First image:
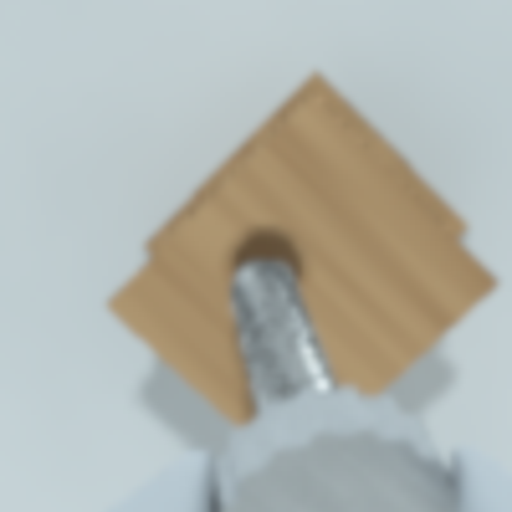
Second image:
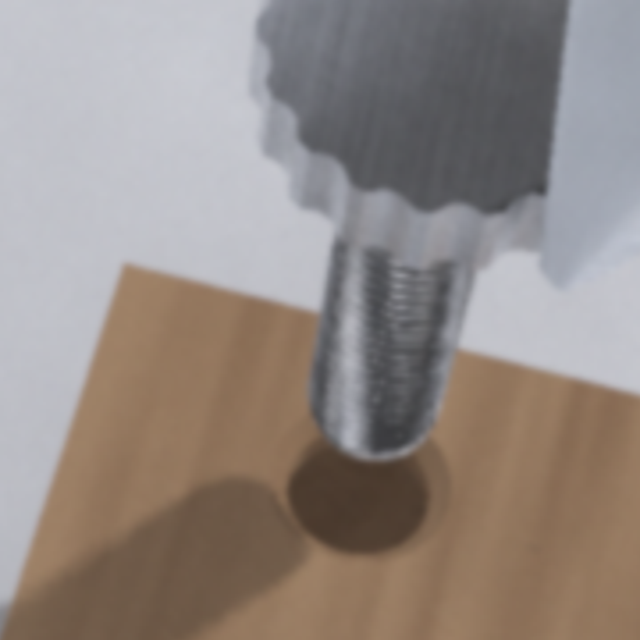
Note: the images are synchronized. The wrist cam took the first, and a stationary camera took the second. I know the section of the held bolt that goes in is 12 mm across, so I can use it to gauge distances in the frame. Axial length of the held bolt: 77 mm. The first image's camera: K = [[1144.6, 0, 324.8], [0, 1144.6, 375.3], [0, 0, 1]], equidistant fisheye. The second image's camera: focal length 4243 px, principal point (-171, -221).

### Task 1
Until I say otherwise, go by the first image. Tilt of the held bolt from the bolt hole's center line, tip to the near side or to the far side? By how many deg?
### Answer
4° to the near side
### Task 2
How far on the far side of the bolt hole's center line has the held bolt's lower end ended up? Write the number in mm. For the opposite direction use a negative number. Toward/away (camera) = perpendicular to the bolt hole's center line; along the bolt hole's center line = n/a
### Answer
-0.1
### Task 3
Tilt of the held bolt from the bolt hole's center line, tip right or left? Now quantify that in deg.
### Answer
11° left
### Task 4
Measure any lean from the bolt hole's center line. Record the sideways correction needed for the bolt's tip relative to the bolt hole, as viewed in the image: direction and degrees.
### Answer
Right, 11°
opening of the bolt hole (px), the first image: (266, 269)
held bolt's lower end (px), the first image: (263, 290)
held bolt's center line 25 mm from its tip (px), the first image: (282, 350)
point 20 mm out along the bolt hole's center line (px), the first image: (260, 300)
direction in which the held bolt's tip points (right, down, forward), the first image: [-0.16, -0.43, 0.89]
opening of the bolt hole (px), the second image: (359, 481)
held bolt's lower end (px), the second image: (373, 399)
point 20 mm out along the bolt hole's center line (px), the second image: (375, 365)
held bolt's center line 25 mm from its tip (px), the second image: (396, 295)
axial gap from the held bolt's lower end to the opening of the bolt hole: 14.5 mm
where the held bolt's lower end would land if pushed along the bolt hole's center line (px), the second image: (361, 483)
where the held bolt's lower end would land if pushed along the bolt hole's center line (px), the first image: (267, 268)
